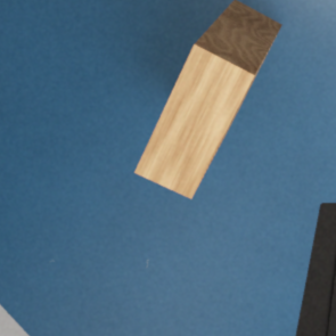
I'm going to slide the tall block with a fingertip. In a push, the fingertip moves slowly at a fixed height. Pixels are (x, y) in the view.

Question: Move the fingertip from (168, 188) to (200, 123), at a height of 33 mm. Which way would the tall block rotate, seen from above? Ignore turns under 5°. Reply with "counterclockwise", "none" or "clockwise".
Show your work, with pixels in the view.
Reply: In the view, it goes mostly up.
The center of mass is at (214, 92).
The push's line passes through the center of mass.
Pushing up, through the center of mass, slides it with almost no turn.
Answer: none
